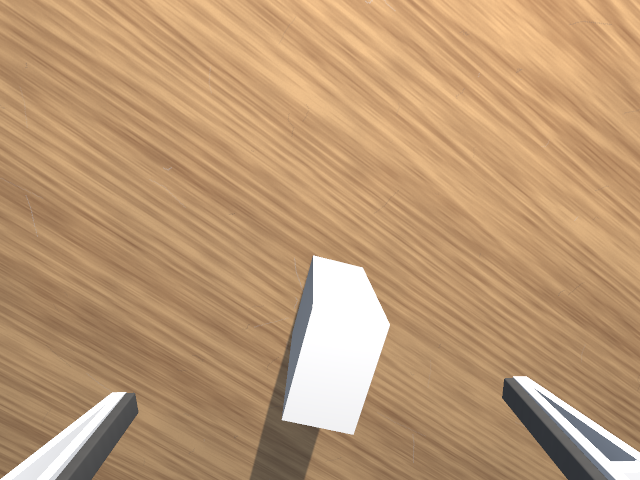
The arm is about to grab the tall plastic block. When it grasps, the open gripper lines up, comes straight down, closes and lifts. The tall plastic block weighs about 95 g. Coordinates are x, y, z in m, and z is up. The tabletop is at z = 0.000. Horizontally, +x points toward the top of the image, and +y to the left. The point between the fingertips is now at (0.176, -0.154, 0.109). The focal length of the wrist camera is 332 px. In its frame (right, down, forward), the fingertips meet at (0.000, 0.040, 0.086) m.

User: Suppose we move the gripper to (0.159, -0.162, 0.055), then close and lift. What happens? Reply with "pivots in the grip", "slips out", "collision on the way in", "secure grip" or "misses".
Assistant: secure grip

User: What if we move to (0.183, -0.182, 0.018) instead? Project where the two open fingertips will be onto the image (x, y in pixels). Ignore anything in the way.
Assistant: (280, 267) and (459, 260)

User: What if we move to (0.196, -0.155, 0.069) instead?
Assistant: (189, 276) and (449, 267)
